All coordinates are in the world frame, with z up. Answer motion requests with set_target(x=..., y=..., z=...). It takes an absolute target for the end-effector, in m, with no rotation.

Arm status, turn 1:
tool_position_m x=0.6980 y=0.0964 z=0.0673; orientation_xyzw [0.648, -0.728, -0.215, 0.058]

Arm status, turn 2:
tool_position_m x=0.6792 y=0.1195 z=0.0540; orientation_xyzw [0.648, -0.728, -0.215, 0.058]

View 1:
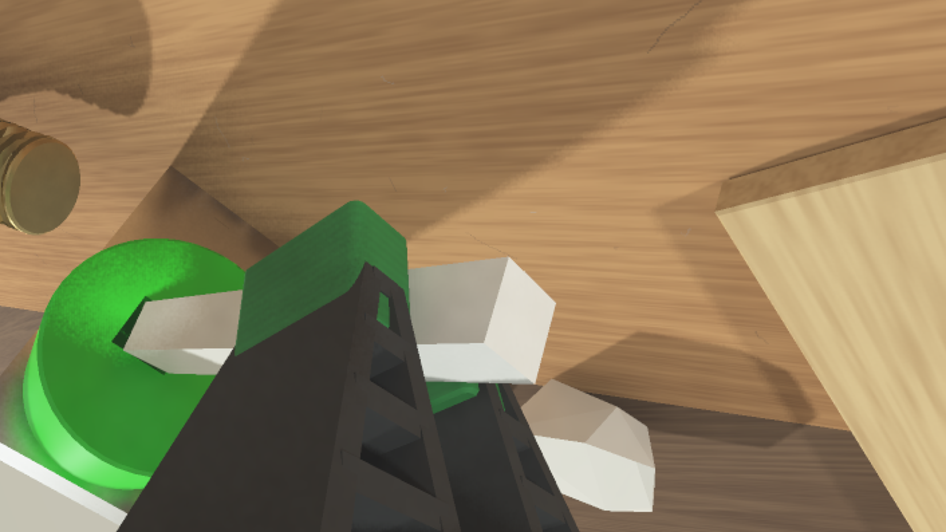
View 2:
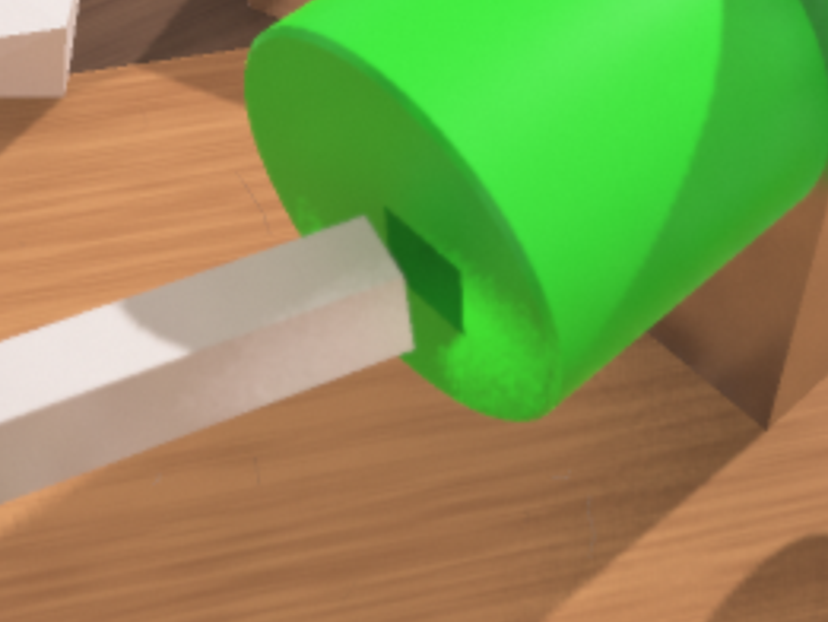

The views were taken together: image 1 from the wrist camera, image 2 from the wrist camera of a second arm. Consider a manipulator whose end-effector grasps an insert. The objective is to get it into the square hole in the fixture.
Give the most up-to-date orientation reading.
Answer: [0.648, -0.728, -0.215, 0.058]
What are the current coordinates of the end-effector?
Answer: x=0.6792 y=0.1195 z=0.0540
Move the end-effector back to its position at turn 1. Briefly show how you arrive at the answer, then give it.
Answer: Now at x=0.6792 y=0.1195 z=0.0540
Move by x=0.0188 y=-0.0231 z=0.0133
x: 0.6792 + 0.0188 = 0.6980
y: 0.1195 - 0.0231 = 0.0964
z: 0.0540 + 0.0133 = 0.0673
Answer: set_target(x=0.6980, y=0.0964, z=0.0673)
